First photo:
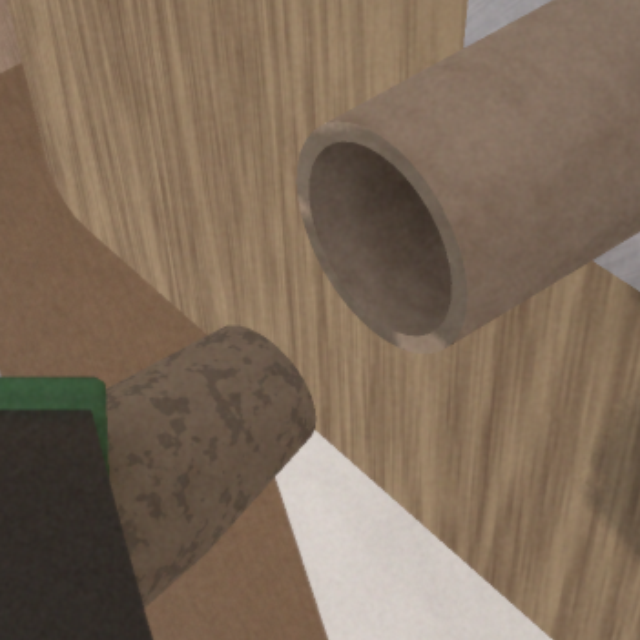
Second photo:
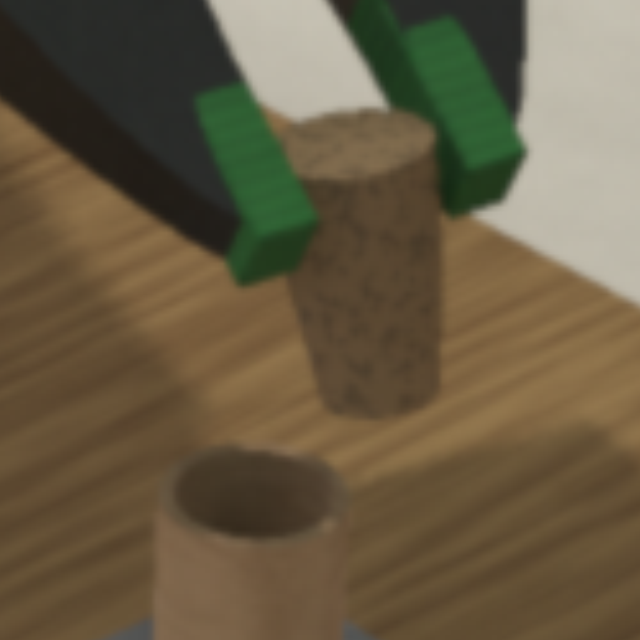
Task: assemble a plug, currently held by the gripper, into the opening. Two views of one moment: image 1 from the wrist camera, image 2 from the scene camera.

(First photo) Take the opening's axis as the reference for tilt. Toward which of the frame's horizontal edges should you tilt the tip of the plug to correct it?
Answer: Toward the bottom edge
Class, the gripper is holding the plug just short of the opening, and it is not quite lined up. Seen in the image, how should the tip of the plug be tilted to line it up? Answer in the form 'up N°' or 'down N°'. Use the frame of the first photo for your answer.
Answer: down 6°
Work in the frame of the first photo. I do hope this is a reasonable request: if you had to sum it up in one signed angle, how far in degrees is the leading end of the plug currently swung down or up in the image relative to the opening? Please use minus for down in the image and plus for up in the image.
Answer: +6°
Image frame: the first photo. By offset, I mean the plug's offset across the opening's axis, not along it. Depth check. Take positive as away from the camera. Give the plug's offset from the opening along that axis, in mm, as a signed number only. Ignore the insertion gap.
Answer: +14.7
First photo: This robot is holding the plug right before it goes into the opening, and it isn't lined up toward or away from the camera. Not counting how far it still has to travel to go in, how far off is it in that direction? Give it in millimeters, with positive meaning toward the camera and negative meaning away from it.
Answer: -14.7 mm
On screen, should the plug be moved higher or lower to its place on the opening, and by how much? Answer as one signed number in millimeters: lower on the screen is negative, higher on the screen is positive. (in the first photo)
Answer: +6.3 mm
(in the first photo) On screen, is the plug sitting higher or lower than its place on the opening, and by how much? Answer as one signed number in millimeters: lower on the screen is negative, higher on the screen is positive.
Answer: -6.3 mm
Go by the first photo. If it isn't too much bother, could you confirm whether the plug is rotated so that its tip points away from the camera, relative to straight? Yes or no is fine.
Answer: Yes
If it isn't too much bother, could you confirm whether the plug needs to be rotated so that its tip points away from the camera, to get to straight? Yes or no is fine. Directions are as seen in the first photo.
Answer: No
